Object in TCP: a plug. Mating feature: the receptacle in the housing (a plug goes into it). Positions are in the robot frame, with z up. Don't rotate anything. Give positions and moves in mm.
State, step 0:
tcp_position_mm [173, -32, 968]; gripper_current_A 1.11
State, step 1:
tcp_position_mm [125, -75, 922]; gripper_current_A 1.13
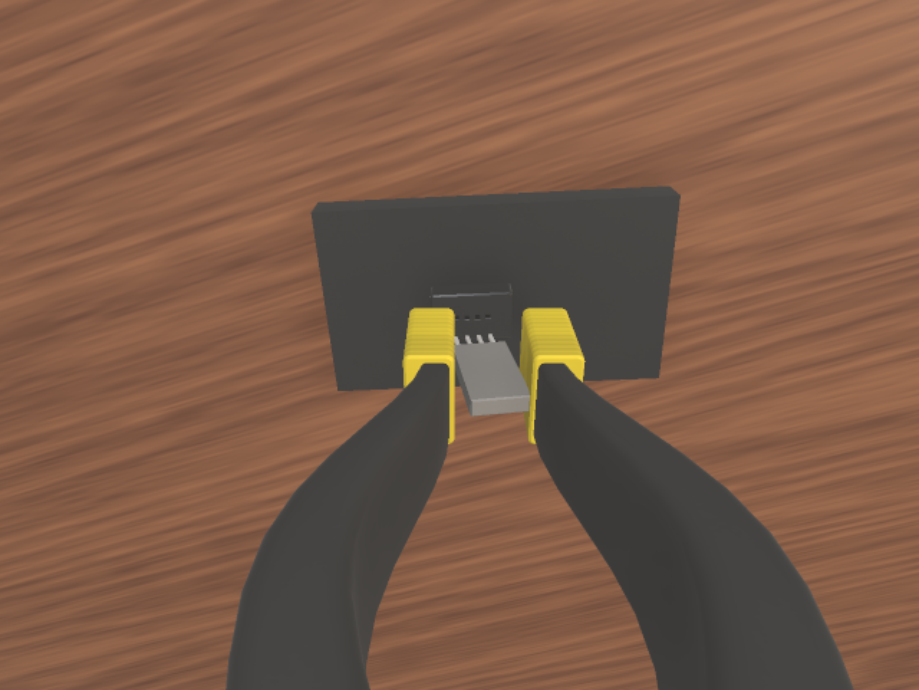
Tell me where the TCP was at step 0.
[173, -32, 968]
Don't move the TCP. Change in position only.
[0, 0, 0]
